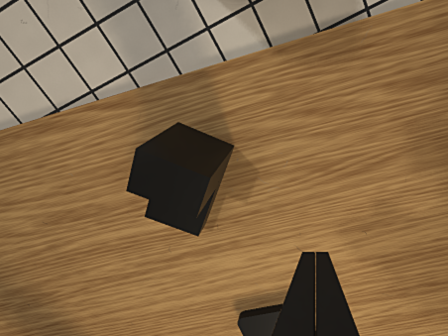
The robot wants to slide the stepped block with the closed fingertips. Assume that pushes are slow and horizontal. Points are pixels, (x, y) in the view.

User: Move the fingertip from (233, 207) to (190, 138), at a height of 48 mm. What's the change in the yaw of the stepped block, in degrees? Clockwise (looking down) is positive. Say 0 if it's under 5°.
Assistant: -27
